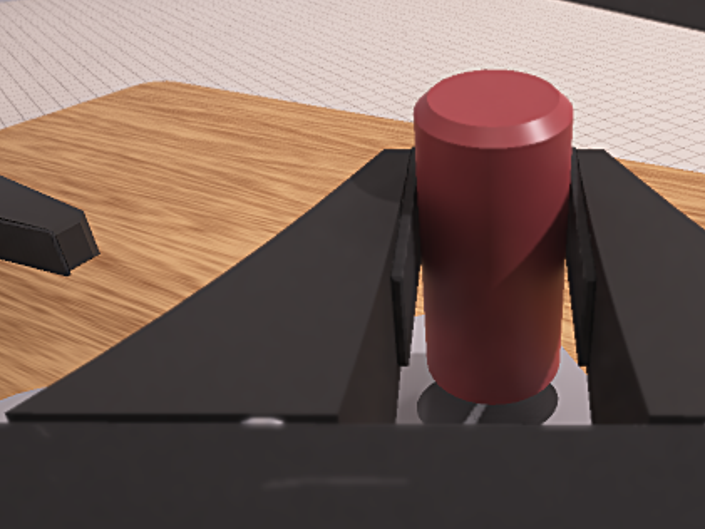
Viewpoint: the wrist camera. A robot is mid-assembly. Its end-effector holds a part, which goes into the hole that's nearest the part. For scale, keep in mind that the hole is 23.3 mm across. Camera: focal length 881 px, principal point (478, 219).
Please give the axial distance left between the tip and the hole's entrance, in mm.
4.1

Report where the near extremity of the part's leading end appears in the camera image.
(495, 404)

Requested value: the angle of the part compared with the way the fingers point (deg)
90

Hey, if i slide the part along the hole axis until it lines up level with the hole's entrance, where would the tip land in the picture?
(494, 387)

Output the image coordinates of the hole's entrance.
(487, 400)

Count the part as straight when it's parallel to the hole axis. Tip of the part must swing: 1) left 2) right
2

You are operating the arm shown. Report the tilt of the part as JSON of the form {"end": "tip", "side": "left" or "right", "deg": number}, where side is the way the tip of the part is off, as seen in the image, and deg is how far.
{"end": "tip", "side": "left", "deg": 3}

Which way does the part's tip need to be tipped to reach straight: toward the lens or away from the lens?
Toward the lens, by 14°.

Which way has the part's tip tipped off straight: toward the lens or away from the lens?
Away from the lens, by 14°.

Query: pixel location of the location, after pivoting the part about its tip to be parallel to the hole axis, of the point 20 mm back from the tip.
(484, 254)

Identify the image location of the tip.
(493, 365)

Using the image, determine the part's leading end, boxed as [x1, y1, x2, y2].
[439, 330, 547, 404]

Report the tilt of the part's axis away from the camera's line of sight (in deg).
47

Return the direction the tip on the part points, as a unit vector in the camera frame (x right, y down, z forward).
[0.01, 0.83, 0.55]

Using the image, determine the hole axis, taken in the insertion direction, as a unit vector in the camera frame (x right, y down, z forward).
[0.07, 0.94, 0.33]

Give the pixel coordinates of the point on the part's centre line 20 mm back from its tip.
(493, 269)

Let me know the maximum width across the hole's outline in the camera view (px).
142

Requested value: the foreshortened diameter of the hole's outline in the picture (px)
74

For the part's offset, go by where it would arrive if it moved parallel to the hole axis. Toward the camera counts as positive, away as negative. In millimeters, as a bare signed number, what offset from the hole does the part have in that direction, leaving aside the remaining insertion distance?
-4.2

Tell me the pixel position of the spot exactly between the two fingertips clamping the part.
(493, 186)
